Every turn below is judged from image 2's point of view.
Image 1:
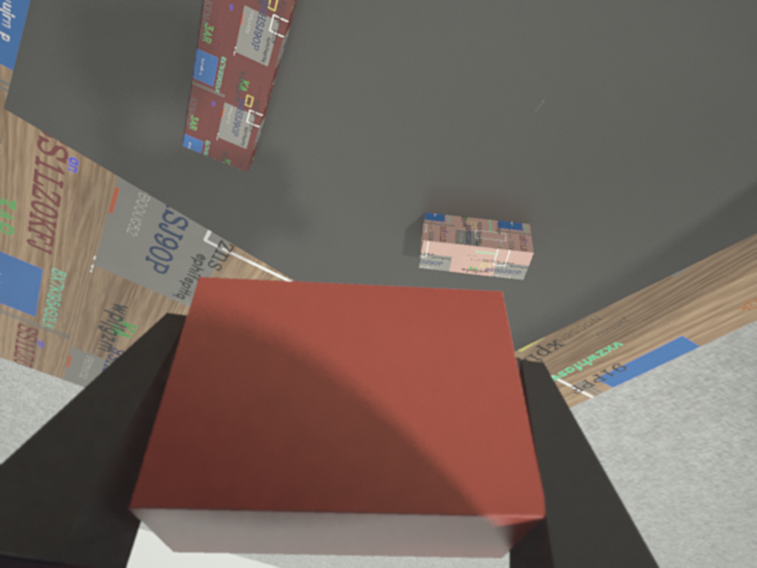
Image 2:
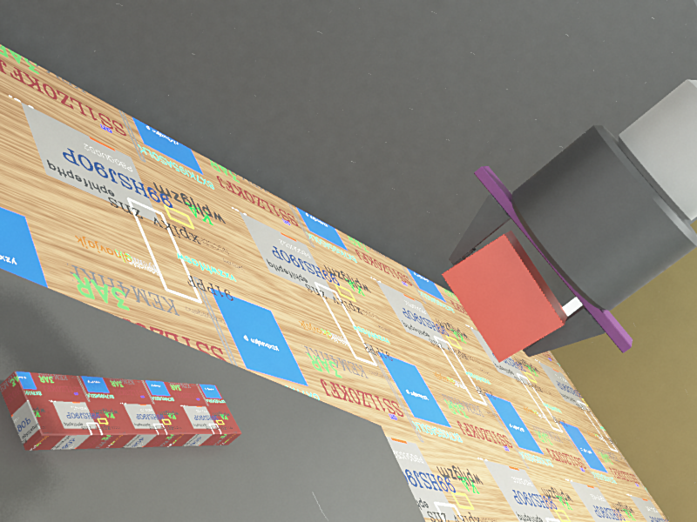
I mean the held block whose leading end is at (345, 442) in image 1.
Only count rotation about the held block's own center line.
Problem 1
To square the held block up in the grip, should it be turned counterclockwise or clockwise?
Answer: counterclockwise
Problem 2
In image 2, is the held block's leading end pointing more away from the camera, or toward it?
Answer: toward
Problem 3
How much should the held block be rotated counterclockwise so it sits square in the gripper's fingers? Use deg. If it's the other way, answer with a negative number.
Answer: 6
